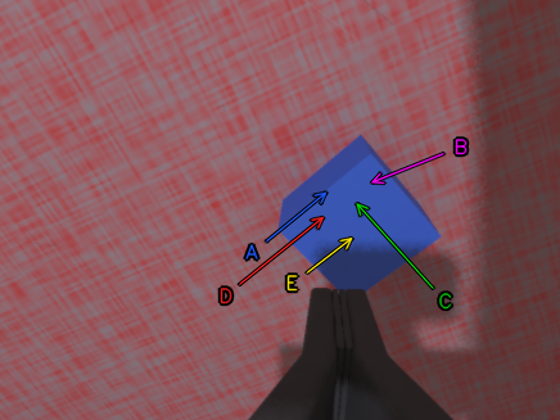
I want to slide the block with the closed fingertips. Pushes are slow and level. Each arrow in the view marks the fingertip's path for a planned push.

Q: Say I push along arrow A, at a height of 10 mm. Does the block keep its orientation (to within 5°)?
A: No.
